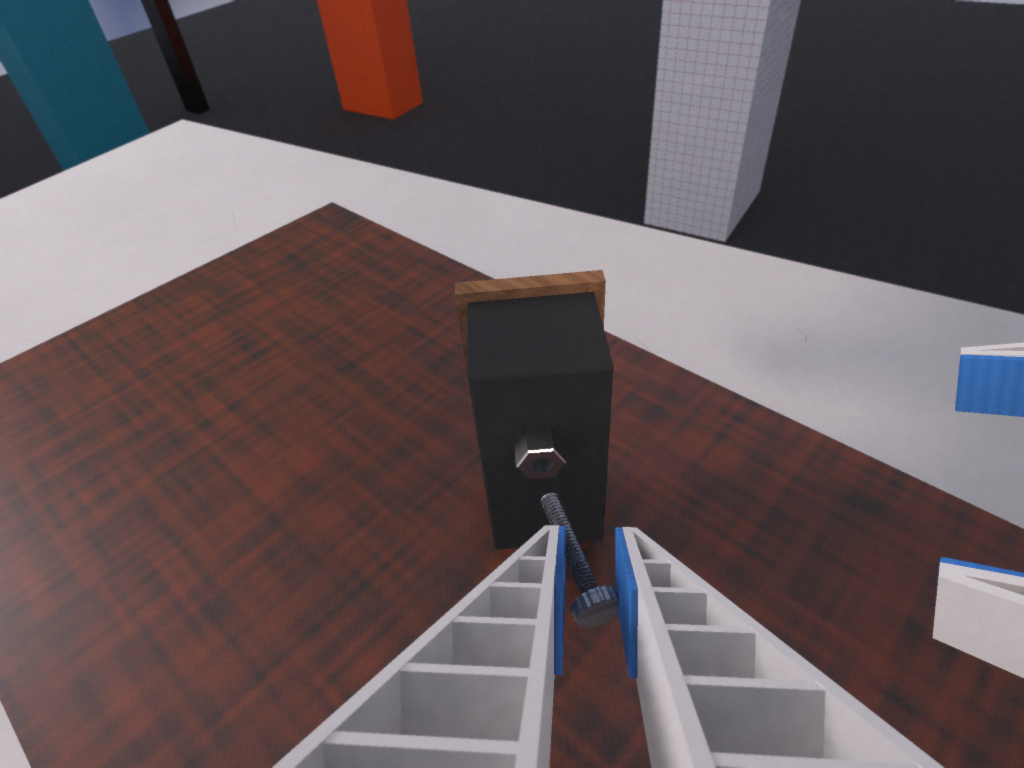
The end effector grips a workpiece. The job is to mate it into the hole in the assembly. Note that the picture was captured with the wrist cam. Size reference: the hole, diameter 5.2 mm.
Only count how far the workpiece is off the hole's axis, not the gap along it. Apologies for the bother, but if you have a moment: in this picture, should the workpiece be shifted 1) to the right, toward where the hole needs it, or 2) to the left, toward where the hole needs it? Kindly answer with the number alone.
2
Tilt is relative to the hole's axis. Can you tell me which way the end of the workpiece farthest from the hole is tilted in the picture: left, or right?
Right
